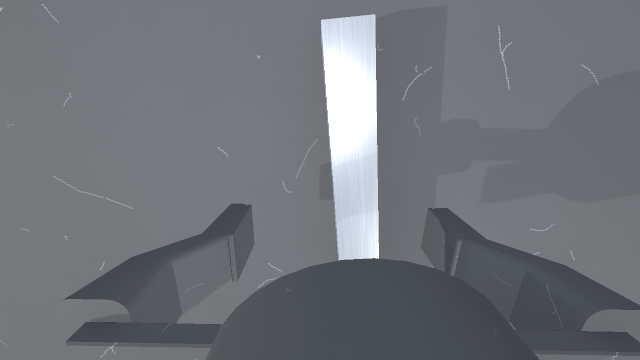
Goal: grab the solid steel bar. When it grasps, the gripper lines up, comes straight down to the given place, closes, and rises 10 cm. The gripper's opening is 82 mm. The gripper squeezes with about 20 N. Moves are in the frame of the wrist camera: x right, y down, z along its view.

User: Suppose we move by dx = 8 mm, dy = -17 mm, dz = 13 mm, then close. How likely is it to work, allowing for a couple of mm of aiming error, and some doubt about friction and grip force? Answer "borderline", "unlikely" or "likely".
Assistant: likely

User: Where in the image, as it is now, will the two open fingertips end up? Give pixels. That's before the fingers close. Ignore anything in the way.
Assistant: [275, 187] and [428, 190]

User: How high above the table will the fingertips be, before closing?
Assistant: 13 mm

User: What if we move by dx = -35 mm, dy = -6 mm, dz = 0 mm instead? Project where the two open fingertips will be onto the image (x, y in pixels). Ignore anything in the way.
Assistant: [179, 211] and [350, 215]

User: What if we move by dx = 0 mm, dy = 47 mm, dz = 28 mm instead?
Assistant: [266, 295] and [404, 298]
